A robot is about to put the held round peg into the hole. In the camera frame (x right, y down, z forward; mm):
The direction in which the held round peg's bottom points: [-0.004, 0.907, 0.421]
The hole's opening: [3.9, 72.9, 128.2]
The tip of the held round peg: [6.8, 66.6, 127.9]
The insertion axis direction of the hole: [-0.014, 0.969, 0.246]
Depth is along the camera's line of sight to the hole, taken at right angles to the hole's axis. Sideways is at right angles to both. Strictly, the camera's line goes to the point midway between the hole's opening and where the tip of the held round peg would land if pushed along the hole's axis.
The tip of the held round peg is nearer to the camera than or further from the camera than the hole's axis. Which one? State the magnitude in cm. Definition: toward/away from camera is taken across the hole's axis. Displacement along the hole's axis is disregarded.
0.1 cm further
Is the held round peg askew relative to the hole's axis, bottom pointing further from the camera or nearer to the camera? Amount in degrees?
11 degrees further
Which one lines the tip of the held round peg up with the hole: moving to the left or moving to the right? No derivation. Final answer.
Left
